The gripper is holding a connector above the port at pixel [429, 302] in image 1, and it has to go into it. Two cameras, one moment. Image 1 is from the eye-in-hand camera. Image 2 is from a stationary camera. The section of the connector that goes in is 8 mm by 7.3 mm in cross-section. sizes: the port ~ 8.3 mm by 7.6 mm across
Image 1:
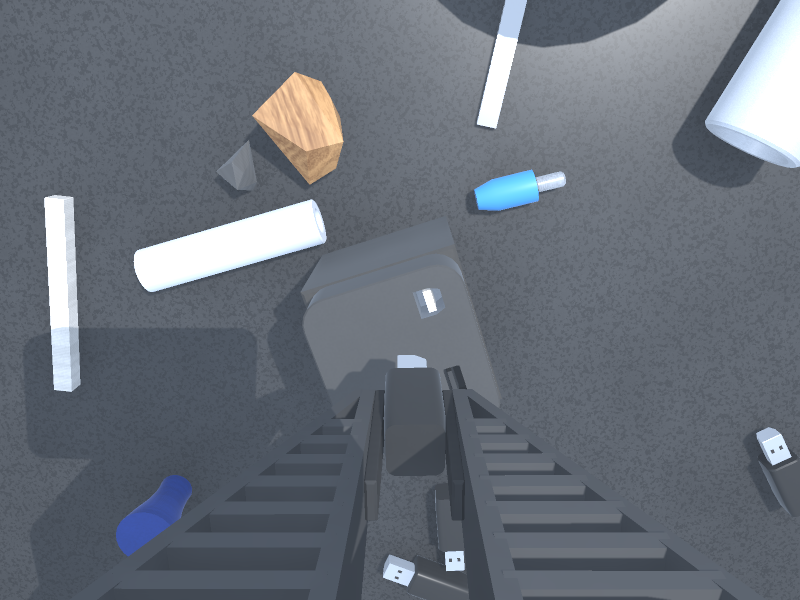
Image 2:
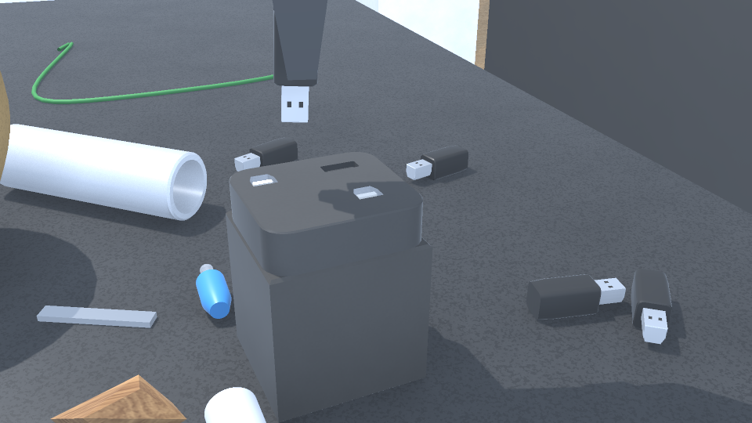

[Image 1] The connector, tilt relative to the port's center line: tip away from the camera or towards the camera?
towards
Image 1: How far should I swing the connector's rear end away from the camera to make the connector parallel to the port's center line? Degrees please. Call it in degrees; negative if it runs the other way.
-3
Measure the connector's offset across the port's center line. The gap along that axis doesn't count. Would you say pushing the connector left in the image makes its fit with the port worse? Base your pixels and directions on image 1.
Yes
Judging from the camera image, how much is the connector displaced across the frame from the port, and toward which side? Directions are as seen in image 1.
5.6 mm toward the left
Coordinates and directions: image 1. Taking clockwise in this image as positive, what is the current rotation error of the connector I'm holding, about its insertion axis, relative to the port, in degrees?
+17°
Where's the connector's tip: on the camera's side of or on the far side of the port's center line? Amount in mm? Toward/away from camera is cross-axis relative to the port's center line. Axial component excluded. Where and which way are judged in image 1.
far side, 10.9 mm
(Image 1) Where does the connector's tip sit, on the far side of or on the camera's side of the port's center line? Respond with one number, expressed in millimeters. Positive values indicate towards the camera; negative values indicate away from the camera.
-10.9
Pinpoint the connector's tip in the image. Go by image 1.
[411, 368]
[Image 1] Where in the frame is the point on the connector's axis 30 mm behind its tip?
[414, 431]
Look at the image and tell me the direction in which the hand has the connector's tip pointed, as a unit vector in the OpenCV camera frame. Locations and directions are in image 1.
[0.00, -0.34, 0.94]
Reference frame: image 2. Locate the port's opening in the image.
[262, 179]
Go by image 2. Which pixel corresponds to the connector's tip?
[294, 118]
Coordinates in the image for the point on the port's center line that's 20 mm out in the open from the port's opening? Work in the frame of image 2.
[258, 121]
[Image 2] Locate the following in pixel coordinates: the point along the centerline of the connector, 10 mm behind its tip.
[294, 87]
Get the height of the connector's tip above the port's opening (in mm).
22.4 mm
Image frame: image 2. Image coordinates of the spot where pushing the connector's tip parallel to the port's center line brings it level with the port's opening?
[297, 184]
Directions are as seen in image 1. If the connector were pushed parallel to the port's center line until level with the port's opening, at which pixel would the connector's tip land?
[411, 338]
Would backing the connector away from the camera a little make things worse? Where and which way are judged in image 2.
No
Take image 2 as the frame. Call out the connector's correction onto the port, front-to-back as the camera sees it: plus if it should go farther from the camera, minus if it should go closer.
+5.3 mm
